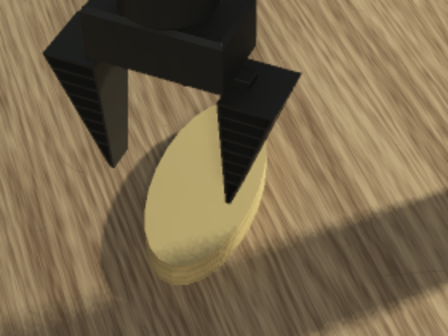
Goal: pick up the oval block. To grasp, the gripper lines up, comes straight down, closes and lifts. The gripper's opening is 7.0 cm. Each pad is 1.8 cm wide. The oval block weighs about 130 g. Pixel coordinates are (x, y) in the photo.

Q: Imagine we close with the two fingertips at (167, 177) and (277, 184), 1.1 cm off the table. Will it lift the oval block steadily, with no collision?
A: No
